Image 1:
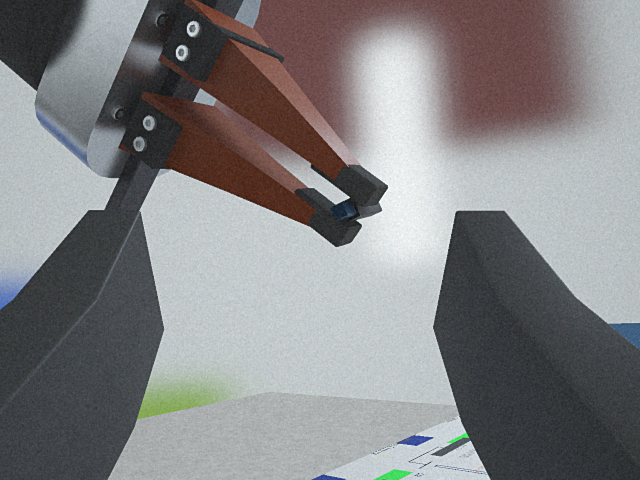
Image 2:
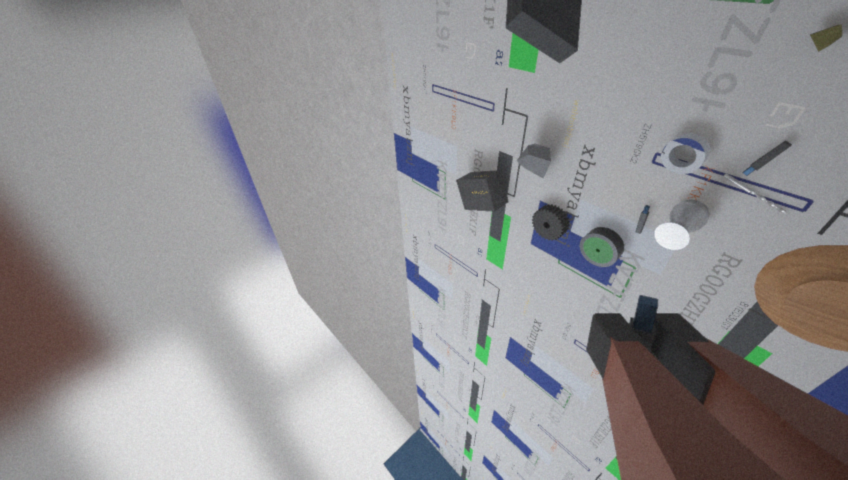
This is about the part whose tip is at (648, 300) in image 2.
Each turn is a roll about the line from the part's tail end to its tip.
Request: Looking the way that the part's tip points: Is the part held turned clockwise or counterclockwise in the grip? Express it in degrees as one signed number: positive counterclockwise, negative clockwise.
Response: 30

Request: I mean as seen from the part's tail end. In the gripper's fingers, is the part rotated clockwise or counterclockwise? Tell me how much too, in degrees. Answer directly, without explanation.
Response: 30° counterclockwise

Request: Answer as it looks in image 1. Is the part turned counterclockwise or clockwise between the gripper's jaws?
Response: clockwise

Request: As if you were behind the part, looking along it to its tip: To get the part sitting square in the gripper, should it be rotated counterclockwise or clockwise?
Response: clockwise
